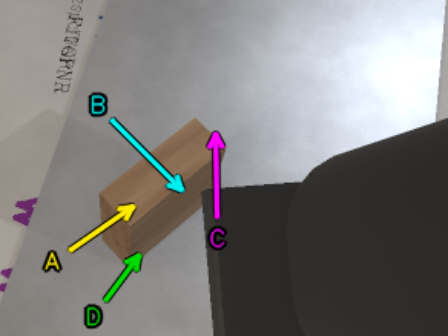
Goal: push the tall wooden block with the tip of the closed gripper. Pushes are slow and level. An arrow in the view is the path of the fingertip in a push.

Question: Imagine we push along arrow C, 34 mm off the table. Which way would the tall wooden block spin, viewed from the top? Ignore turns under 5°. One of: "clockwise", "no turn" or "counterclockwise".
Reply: counterclockwise
